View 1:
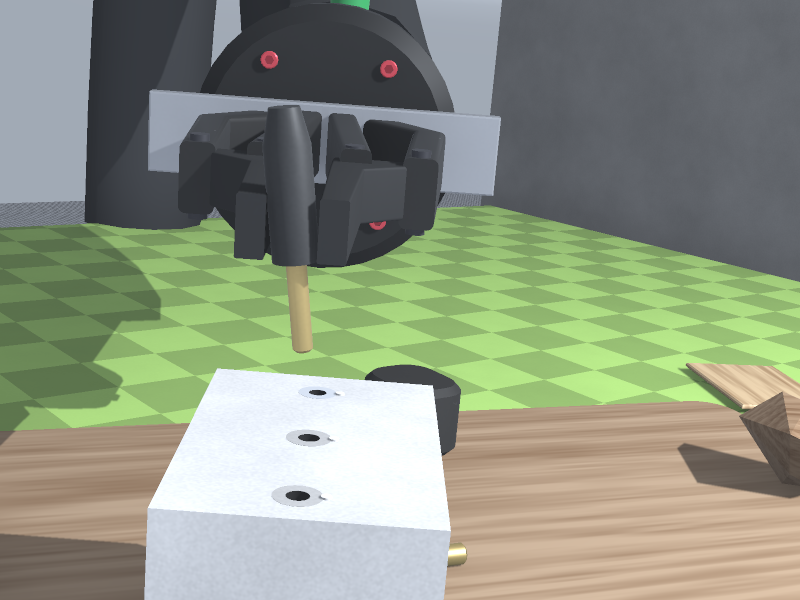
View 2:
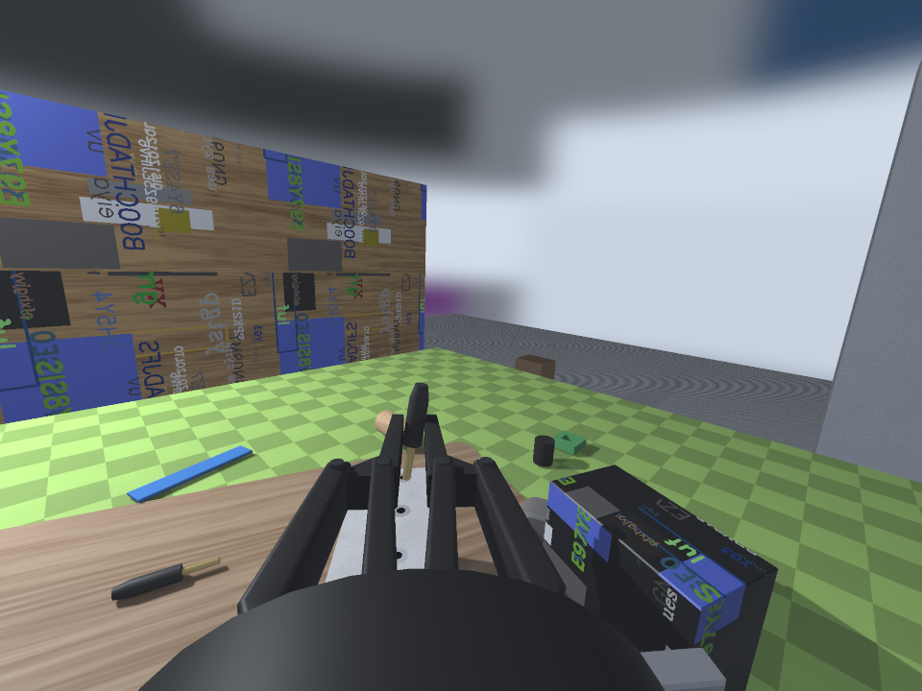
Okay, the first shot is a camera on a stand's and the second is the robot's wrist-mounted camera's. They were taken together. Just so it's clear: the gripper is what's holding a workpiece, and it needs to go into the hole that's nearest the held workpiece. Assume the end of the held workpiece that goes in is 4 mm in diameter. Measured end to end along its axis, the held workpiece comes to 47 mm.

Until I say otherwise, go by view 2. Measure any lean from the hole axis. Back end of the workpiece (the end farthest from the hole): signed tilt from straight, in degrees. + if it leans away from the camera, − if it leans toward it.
2°
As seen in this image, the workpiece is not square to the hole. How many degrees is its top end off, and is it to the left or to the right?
8 degrees, to the right
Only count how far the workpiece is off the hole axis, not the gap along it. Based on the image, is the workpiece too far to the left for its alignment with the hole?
No
